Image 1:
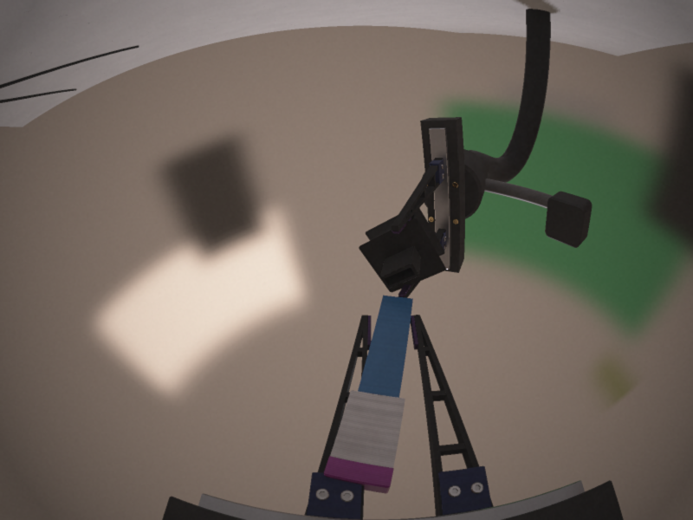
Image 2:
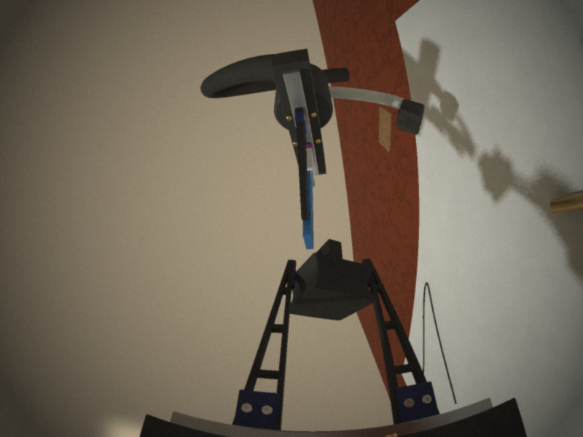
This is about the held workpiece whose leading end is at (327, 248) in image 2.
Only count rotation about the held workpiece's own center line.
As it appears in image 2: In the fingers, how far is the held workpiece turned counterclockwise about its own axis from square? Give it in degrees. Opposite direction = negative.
-26.1

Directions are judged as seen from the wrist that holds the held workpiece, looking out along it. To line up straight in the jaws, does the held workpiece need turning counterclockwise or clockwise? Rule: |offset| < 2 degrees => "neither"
counterclockwise

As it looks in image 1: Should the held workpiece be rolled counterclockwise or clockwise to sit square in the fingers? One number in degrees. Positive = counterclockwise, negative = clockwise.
-26.1

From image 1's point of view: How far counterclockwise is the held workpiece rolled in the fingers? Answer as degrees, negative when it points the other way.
+26.1

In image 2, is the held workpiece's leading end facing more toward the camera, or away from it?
away
